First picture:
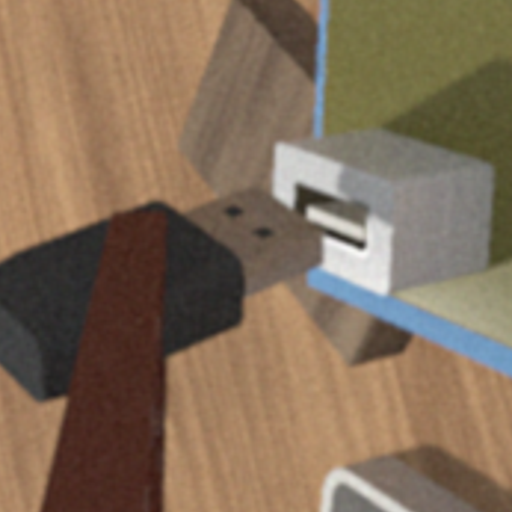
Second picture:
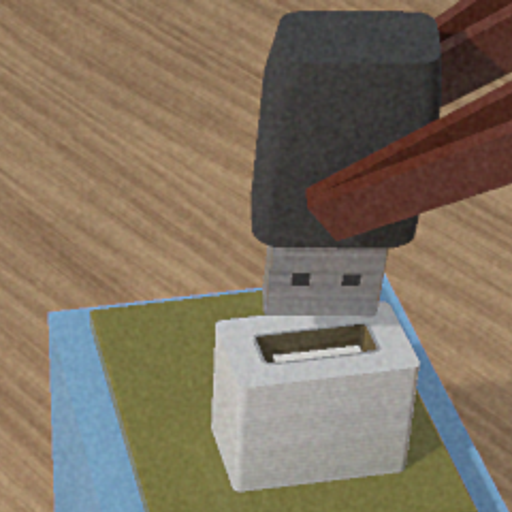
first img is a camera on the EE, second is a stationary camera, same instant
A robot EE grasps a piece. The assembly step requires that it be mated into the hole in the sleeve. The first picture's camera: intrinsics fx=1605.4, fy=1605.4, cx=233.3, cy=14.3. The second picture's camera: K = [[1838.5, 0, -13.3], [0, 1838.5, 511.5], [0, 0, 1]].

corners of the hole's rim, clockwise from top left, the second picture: [254, 336], [365, 323], [378, 350], [265, 363]
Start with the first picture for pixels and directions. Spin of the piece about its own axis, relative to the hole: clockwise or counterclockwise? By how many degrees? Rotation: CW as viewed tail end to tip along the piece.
clockwise, 11°
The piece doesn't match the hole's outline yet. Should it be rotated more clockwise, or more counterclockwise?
It should be rotated more counterclockwise.
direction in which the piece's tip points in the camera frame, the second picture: [0.04, 0.61, 0.79]
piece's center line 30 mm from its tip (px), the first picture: [50, 320]
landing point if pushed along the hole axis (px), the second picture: [315, 343]
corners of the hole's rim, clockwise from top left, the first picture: [294, 180], [368, 208], [366, 253], [292, 223]
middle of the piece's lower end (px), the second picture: [318, 302]
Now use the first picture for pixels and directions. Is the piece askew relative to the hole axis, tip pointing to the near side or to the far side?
near side
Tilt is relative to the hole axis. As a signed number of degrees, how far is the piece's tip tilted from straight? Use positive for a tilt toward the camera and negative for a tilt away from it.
+5°
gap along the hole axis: 5.5 mm
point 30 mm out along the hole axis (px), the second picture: [337, 99]
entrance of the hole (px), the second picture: [316, 343]
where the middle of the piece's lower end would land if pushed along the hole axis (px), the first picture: [329, 215]
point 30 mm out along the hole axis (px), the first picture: [97, 260]
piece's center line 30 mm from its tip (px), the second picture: [352, 81]
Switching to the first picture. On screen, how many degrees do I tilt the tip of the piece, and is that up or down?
10°, down
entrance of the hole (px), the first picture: [329, 216]
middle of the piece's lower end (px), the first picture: [290, 223]
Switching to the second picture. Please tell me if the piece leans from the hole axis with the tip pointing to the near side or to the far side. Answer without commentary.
far side
